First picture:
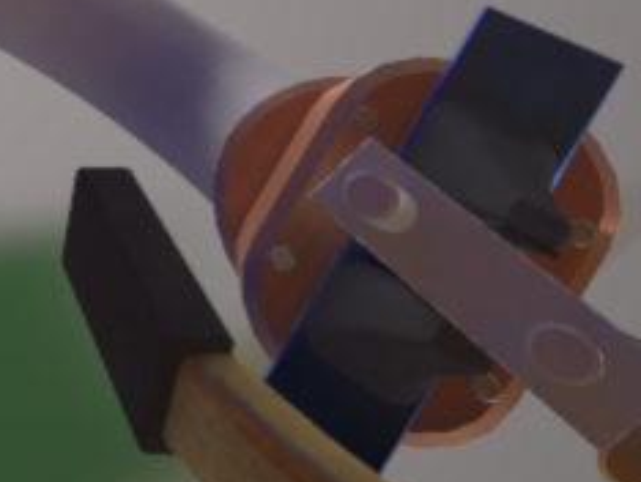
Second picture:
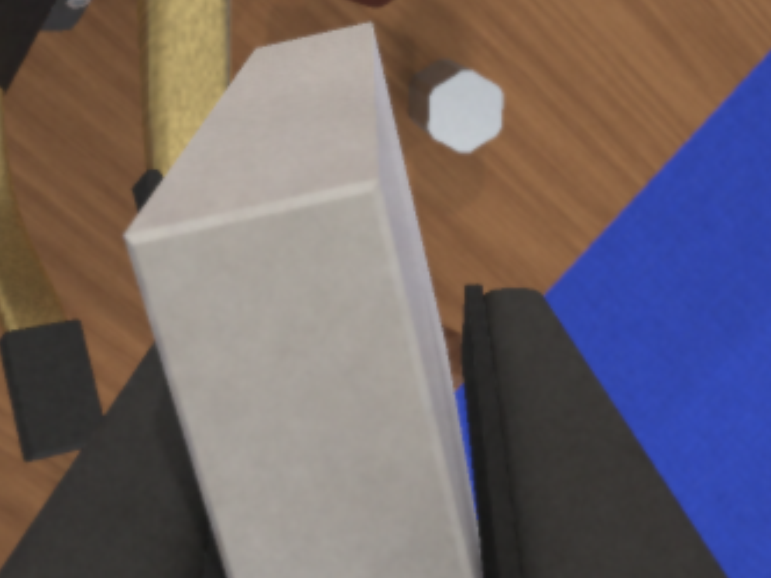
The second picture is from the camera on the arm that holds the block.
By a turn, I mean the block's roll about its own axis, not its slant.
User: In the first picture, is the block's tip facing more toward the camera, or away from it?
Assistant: toward
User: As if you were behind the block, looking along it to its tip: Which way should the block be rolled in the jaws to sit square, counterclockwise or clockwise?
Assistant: clockwise
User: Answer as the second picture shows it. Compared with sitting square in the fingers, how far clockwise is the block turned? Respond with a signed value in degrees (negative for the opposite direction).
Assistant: -13
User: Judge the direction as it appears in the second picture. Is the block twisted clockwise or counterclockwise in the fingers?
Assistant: counterclockwise
